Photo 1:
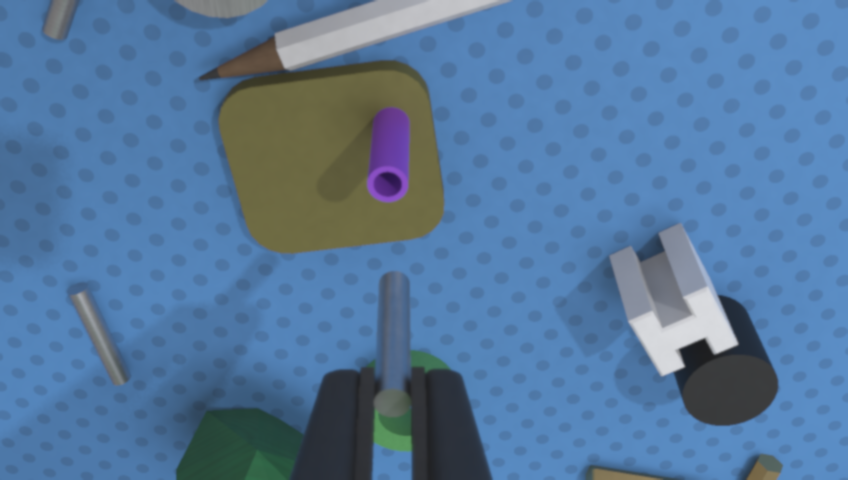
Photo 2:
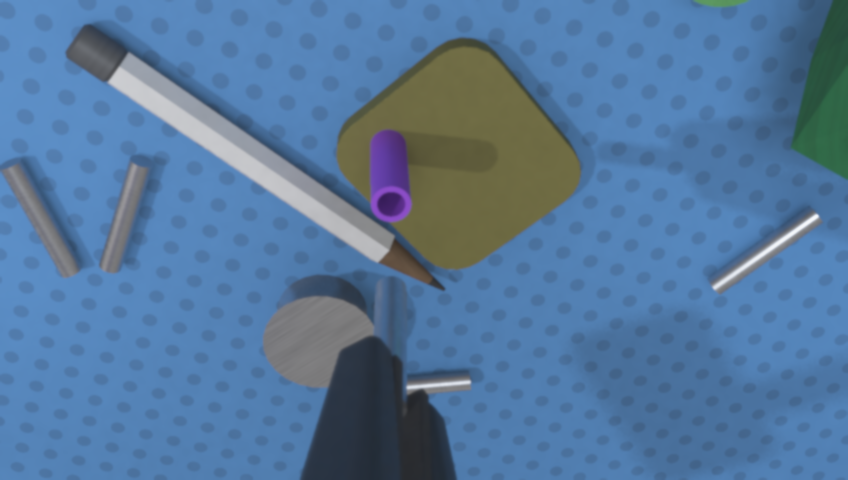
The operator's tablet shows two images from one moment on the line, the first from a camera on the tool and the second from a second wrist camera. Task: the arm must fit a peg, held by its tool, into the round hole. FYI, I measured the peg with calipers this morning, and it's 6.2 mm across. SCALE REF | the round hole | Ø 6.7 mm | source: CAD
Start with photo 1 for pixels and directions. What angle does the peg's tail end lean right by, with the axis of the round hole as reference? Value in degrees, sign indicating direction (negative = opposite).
1
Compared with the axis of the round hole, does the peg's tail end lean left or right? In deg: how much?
right, 1 degree
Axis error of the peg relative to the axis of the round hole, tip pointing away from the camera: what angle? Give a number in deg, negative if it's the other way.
2
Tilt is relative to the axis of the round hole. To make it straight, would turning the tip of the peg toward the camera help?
Yes
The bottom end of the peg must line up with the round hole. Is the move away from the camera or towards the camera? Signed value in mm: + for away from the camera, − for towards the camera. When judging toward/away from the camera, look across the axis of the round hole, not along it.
-0.3
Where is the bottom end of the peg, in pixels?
(394, 284)
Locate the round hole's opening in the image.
(387, 184)
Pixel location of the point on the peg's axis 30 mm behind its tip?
(392, 381)
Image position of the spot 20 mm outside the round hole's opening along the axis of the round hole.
(384, 230)
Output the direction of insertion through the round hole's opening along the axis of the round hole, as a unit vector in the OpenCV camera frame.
[0.00, -0.55, 0.84]
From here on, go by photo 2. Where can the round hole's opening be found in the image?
(391, 204)
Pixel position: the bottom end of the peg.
(391, 288)
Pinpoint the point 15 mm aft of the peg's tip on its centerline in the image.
(390, 334)
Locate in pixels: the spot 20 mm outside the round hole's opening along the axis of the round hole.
(393, 249)
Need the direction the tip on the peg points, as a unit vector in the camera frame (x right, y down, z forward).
[-0.02, -0.52, 0.85]
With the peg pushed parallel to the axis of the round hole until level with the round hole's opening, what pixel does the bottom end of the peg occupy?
(387, 195)
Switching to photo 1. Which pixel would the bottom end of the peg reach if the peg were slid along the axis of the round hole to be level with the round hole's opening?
(398, 186)
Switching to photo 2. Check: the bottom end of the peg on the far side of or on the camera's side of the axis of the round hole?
camera's side
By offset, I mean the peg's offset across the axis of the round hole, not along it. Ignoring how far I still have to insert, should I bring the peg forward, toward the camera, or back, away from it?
I should bring it back.
